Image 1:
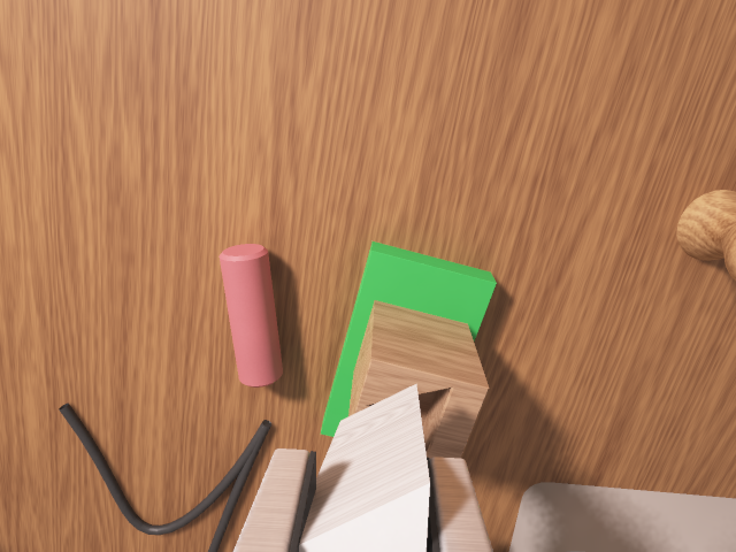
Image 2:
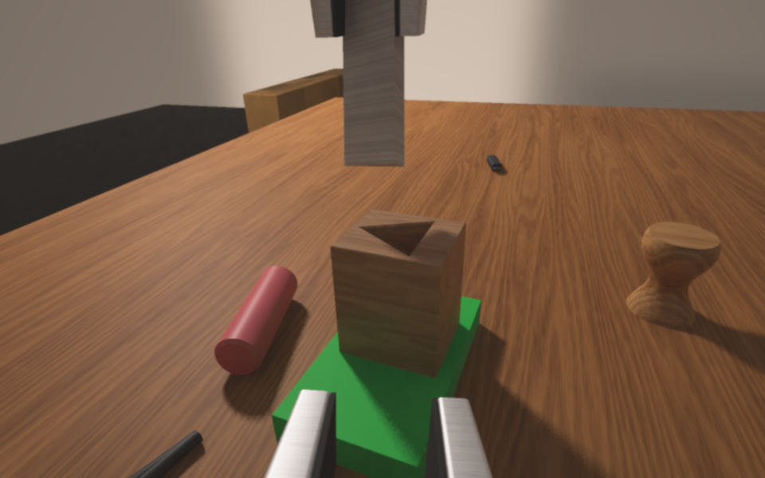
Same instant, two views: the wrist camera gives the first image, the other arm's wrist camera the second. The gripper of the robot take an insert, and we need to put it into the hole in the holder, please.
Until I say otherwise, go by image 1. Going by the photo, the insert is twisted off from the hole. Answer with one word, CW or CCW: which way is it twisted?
CCW
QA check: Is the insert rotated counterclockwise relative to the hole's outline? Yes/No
Yes
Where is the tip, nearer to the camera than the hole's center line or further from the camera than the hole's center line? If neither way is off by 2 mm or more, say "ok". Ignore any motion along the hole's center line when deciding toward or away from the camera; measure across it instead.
nearer
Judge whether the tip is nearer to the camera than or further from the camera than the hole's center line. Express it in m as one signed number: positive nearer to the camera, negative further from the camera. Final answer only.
0.0150
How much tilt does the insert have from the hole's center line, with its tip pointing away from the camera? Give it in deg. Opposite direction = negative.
21
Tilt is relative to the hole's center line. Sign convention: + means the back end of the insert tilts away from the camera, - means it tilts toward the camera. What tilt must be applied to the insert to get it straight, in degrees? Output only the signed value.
+21
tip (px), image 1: [389, 424]
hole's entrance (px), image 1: [415, 417]
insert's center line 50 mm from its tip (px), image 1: [383, 493]
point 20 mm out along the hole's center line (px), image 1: [418, 455]
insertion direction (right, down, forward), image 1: [0.04, -0.35, 0.93]
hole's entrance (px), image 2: [401, 233]
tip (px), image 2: [381, 165]
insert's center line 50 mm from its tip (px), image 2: [380, 36]
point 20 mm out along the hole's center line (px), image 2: [401, 186]
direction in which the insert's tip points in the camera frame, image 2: [0.01, 0.99, 0.11]
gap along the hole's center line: 0.0233 m
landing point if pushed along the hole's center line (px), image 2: [382, 217]
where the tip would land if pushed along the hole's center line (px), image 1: [389, 383]
